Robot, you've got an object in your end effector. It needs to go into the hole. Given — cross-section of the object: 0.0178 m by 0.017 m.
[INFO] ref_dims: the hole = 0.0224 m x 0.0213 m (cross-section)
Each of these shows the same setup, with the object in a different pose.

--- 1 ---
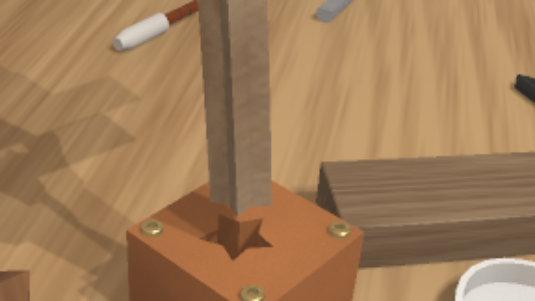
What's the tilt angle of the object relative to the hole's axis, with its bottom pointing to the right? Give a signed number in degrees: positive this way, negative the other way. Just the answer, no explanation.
4.3
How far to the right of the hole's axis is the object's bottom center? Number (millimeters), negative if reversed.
0.8
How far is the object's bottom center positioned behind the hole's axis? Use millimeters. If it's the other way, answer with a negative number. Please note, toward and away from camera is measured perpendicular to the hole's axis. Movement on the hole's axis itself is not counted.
0.8

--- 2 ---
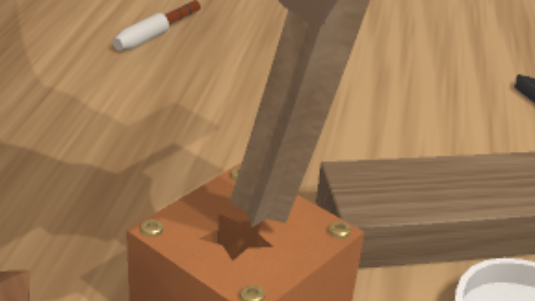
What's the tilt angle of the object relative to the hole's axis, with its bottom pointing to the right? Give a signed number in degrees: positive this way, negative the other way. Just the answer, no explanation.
-10.5
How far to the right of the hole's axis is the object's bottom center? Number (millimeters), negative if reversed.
6.2
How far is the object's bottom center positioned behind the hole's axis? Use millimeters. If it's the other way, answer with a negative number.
5.0

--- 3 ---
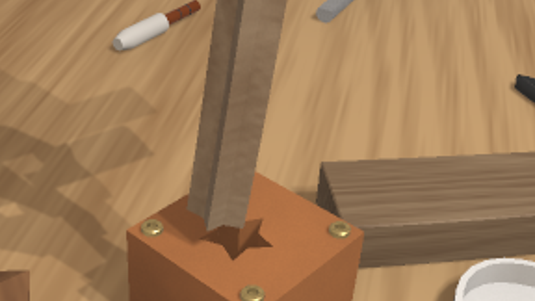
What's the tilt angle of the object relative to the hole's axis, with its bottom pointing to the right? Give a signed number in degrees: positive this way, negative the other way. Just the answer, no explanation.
-6.1
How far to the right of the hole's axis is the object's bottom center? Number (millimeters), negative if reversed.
-6.0
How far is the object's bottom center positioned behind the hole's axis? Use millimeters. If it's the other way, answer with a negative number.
0.7

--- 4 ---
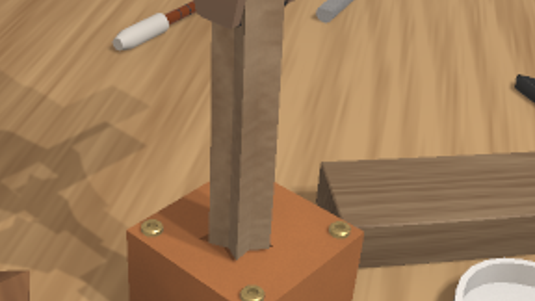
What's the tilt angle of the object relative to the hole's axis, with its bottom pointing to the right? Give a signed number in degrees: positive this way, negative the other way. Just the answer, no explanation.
0.7
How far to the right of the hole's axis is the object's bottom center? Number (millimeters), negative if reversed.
0.9
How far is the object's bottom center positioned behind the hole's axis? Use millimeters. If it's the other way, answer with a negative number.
-3.4

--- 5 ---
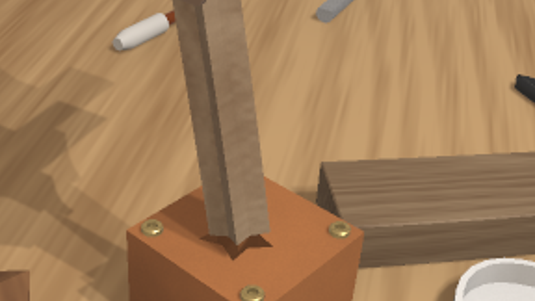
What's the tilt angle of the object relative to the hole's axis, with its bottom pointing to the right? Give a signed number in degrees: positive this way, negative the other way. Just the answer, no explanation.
9.6
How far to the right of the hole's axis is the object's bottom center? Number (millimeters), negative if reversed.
0.9
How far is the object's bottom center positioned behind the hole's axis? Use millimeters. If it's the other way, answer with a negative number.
-2.7

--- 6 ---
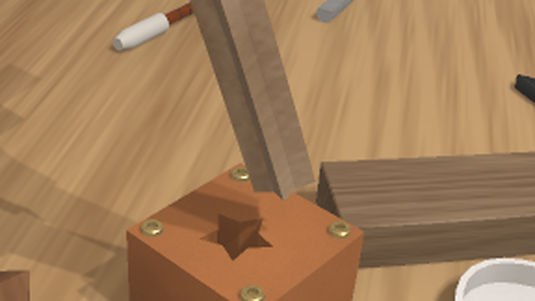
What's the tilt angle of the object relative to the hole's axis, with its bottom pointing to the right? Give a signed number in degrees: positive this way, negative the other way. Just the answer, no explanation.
17.4
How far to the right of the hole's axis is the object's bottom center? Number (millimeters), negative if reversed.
12.7

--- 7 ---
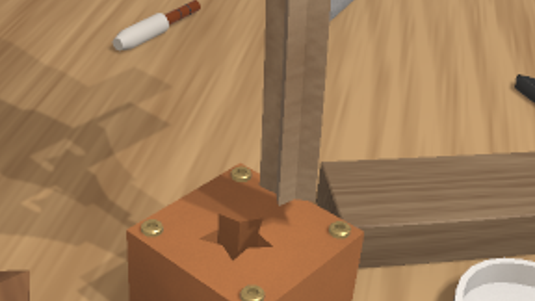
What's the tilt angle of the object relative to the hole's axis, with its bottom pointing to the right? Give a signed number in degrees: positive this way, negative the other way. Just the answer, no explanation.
1.2
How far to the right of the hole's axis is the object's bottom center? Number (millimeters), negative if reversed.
14.8
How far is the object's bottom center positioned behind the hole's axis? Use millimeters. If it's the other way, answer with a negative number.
9.1
